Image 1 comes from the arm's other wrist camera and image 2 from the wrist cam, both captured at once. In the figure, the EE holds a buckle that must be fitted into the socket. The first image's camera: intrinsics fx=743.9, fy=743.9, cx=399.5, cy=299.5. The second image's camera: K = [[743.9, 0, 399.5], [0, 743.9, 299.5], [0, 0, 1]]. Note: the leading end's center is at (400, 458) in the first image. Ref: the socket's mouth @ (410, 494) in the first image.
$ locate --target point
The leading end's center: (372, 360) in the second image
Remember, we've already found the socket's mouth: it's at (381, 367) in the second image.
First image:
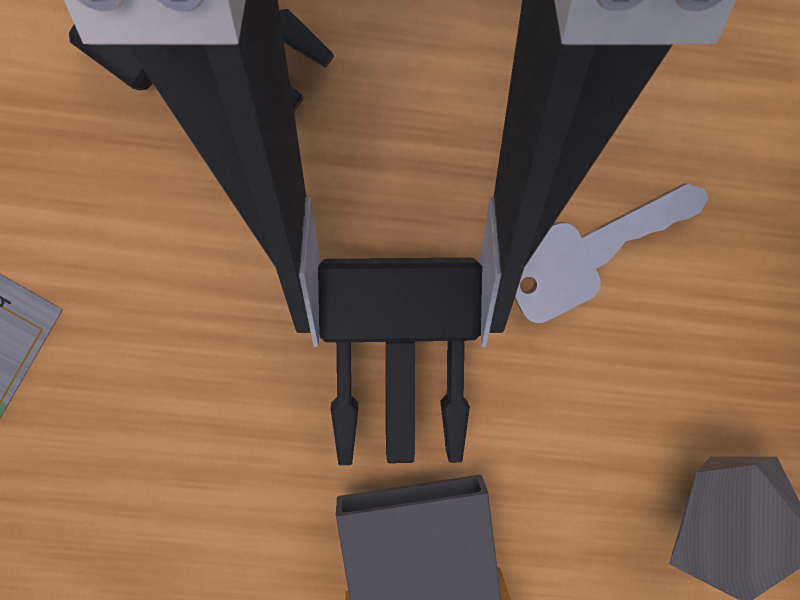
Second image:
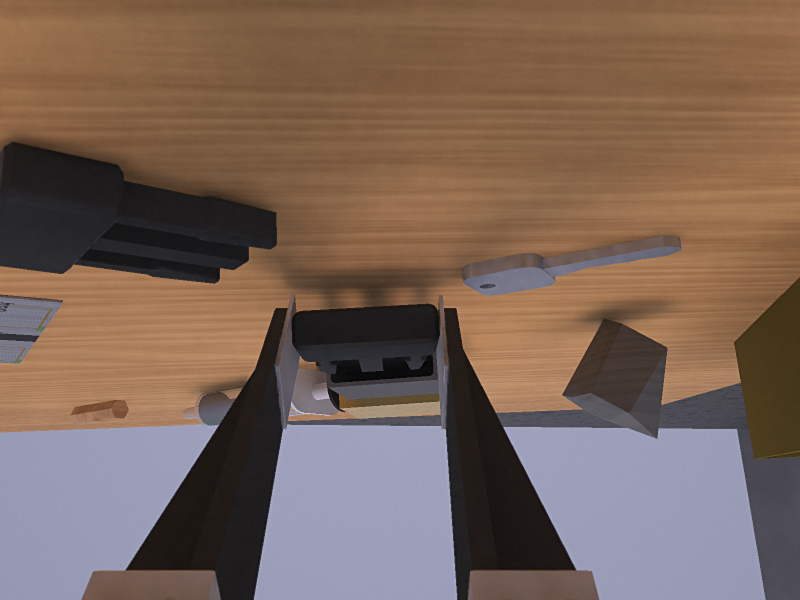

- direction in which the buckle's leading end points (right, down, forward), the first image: [0.00, 0.98, 0.19]
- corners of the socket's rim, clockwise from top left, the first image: (342, 497), (476, 477), (482, 491), (341, 513)
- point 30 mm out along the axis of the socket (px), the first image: (392, 367)
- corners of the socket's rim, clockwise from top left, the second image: (330, 358), (432, 350), (434, 375), (330, 383)
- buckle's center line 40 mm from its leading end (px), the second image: (366, 330)
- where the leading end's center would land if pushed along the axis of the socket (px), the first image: (405, 494)
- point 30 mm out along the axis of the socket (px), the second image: (363, 348)
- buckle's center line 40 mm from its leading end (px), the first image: (400, 281)
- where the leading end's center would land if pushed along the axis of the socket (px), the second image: (377, 365)
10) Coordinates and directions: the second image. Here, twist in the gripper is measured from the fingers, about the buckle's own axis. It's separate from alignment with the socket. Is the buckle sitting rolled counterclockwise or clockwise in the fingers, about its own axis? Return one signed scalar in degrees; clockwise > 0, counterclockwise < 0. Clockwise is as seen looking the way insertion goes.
-3
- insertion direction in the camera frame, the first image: [0.14, 0.97, 0.20]
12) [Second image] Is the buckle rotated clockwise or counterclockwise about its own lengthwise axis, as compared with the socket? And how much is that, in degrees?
0 deg
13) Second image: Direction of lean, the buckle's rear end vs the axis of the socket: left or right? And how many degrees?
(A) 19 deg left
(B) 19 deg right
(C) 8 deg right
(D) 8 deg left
C
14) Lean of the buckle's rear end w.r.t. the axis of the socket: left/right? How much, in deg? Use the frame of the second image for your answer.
right, 8 deg
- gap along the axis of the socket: 0.88 cm
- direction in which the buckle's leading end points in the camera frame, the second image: [0.00, 0.26, 0.97]
